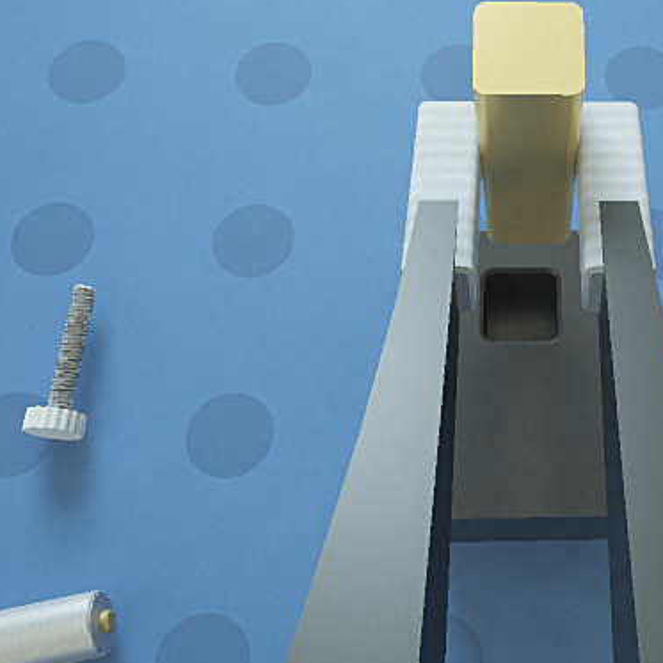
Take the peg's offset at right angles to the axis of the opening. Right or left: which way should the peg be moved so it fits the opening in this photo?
left
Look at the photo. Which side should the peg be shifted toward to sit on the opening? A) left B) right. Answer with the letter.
A
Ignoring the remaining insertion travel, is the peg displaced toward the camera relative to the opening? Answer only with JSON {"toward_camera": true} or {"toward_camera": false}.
{"toward_camera": false}
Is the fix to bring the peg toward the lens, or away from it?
Toward the lens, 4.9 mm.
